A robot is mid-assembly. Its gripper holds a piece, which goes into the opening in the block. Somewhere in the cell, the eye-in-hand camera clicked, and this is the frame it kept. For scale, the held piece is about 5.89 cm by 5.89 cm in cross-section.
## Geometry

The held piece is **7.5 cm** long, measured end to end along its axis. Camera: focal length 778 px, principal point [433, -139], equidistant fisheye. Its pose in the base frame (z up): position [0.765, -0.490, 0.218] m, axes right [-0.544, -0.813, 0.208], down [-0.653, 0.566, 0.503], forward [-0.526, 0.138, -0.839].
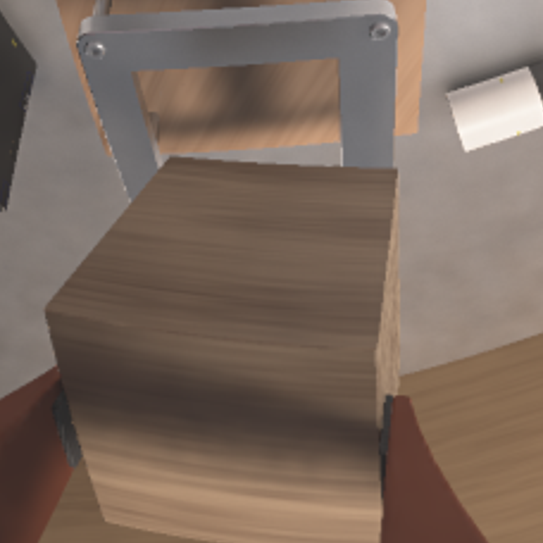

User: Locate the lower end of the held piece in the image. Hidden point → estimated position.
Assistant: [287, 261]
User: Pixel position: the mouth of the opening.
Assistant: [244, 133]
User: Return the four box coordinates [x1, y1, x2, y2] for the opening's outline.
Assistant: [130, 57, 343, 194]
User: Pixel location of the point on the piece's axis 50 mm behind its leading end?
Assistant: [247, 376]
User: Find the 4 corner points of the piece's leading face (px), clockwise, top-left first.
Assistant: [170, 155], [398, 167], [400, 352], [193, 336]
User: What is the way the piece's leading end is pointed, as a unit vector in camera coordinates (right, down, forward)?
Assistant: [0.00, -0.03, 1.00]
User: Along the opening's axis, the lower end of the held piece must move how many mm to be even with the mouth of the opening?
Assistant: 48 mm
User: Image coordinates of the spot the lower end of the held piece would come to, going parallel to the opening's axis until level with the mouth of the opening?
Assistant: [274, 128]
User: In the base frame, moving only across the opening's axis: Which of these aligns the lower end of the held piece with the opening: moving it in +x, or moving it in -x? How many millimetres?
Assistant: +x, 5 mm
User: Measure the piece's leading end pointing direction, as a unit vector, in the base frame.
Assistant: [-0.51, 0.12, -0.85]
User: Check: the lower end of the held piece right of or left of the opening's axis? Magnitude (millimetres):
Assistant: right, 9 mm
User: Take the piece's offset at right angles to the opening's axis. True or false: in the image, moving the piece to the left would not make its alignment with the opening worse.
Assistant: True
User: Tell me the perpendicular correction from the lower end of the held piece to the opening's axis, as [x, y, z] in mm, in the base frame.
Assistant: [4.7, 8.0, 0.0]
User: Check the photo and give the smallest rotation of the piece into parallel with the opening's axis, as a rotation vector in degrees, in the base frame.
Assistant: [-7, -31, 0]
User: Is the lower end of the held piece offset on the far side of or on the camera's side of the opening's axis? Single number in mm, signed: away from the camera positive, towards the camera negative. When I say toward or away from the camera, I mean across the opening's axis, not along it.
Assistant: -2
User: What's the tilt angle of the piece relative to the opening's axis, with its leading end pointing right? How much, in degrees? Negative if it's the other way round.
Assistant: 13.8
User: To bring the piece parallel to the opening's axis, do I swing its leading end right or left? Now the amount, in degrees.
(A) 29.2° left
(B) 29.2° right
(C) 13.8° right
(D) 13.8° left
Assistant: D
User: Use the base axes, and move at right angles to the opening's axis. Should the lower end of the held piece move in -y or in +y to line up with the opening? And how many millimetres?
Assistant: +y, 8 mm
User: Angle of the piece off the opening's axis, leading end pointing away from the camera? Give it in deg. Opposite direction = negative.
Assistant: 28.6
